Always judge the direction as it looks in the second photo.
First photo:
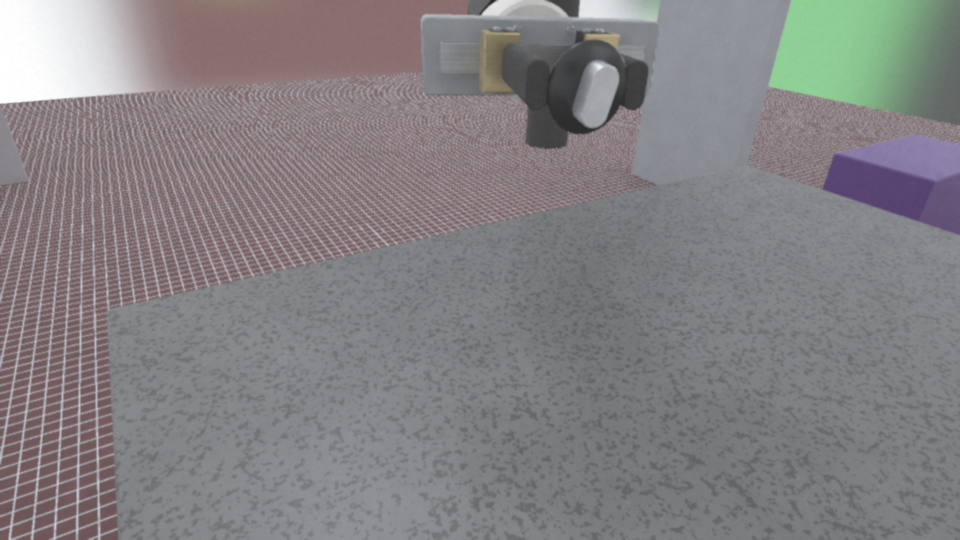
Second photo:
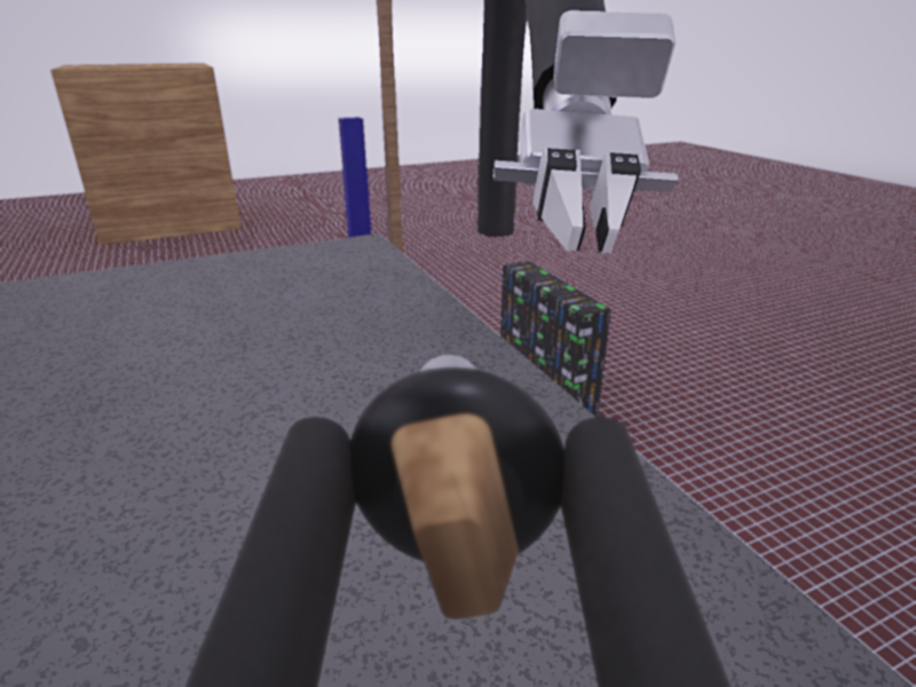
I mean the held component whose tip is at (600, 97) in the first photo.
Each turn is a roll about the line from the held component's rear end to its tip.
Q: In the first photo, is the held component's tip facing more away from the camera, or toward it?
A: Toward
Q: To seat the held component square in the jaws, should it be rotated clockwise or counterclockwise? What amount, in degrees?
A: 12° clockwise
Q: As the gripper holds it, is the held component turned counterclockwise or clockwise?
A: Counterclockwise
